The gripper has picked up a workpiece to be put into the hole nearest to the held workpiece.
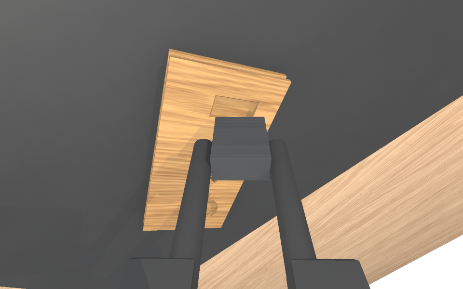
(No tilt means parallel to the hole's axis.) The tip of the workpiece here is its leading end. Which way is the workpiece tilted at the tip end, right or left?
Right
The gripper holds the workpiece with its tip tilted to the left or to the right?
The tip is tilted to the right.
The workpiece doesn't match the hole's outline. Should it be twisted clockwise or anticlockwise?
clockwise
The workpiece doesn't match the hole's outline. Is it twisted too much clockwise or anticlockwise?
anticlockwise
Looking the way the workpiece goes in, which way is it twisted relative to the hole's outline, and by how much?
Counterclockwise, 18°
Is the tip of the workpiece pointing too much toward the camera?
No
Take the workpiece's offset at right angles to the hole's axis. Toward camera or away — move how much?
1.3 mm toward the camera.
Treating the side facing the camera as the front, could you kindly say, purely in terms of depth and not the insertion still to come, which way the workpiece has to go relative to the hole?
Toward the front
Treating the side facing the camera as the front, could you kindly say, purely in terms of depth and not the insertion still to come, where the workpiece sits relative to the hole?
Behind it
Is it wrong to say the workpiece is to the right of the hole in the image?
Yes
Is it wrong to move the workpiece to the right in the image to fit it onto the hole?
No
